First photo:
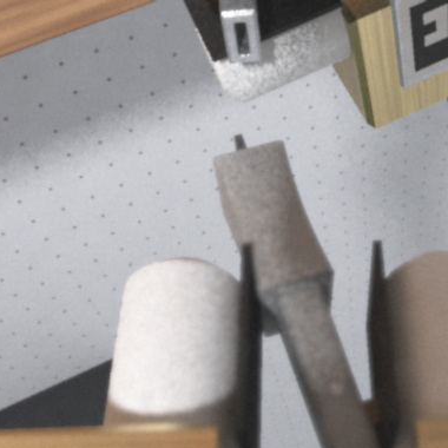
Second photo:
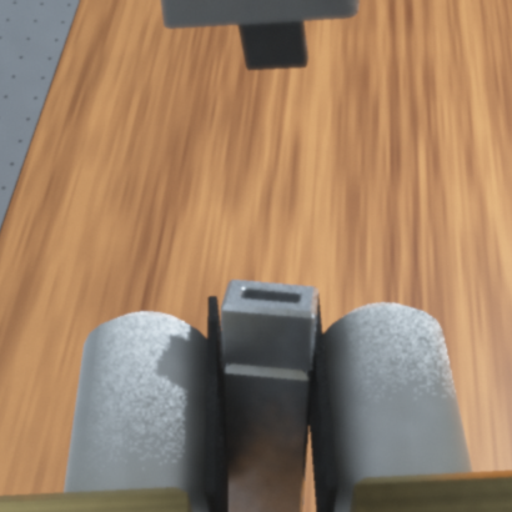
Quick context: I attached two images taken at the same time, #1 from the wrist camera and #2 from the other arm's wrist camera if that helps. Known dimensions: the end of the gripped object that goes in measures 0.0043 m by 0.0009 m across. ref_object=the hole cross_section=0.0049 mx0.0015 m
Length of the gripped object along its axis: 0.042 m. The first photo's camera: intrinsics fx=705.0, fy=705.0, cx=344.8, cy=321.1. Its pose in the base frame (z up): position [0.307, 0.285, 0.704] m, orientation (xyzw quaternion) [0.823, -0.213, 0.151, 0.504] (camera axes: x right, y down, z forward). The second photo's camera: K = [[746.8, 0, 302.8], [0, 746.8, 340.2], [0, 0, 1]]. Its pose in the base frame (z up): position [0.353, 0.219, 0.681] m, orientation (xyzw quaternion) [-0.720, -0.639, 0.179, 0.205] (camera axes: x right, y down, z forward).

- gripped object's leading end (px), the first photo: (239, 146)
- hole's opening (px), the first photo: (242, 39)
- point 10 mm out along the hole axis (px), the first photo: (246, 93)
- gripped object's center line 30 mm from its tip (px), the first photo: (324, 381)
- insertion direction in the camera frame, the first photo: [-0.13, -0.86, 0.50]
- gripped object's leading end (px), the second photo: (277, 65)
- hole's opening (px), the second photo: (270, 294)
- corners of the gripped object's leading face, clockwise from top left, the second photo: (248, 63), (308, 60), (307, 67), (246, 70)
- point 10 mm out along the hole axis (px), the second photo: (272, 186)
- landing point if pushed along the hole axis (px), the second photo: (272, 285)
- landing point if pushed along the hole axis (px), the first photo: (231, 40)

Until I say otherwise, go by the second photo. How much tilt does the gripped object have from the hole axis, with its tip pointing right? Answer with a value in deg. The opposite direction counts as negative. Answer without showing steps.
+9

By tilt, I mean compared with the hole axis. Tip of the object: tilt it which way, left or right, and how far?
9° to the left

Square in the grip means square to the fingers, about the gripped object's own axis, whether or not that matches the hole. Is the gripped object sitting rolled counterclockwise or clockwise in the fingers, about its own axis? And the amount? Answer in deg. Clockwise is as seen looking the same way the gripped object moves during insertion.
clockwise, 2 degrees

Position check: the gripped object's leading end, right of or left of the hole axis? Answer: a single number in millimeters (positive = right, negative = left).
+0.2

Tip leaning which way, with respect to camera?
Away from the camera.

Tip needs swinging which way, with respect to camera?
Toward the camera.

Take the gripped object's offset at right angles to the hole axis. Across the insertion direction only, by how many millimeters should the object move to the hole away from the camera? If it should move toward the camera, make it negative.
-1.3 mm

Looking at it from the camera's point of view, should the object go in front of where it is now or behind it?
front
